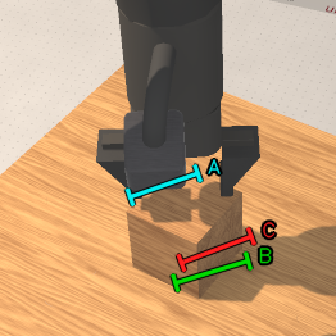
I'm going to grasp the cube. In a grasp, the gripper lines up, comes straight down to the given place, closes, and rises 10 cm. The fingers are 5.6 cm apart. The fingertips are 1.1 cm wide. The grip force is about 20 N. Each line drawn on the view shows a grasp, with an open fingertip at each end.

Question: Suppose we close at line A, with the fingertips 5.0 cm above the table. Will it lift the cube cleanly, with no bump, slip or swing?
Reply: No.
